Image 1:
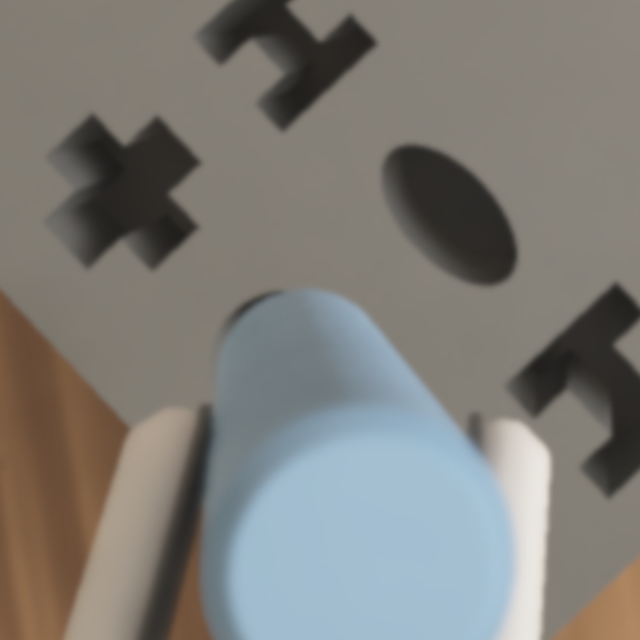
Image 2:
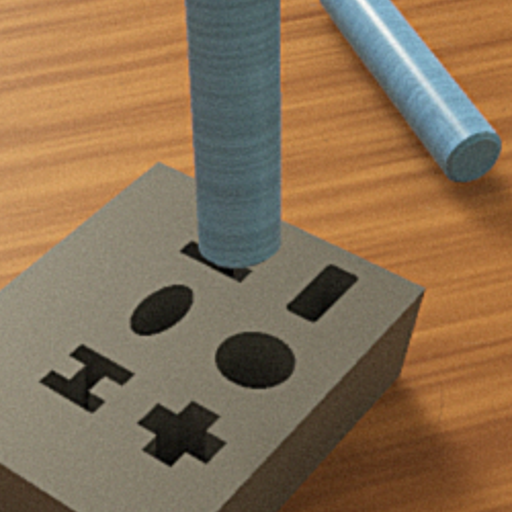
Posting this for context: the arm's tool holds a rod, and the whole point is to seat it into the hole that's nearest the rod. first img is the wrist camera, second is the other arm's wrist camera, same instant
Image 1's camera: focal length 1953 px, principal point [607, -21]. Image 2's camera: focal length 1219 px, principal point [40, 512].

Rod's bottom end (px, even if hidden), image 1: [302, 372]
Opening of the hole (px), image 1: [286, 367]
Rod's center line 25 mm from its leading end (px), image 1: [313, 407]
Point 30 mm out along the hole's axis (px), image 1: [230, 436]
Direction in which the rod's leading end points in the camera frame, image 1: [-0.19, 0.09, 0.98]
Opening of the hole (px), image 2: [255, 359]
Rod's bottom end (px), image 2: [240, 250]
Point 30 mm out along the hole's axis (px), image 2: [274, 240]
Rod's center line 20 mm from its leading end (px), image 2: [237, 148]
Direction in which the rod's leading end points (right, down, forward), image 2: [0.14, 0.73, 0.67]
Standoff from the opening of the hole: 23.8 mm
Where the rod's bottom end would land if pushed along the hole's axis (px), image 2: [228, 342]
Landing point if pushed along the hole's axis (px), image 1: [338, 325]
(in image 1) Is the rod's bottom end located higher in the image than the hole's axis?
Yes
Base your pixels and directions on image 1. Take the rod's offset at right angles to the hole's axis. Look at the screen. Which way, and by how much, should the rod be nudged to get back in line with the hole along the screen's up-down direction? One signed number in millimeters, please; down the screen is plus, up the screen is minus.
+4.3 mm
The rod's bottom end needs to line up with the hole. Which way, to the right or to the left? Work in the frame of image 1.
Left
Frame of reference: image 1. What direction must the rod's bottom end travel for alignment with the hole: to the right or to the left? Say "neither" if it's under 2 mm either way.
Left
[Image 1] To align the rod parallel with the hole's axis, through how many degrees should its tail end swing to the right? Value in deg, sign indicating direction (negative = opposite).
-10
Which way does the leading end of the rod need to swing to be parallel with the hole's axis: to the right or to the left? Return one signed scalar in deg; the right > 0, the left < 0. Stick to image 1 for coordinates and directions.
10
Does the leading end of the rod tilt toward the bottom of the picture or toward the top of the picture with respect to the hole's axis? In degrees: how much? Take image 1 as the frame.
5° down
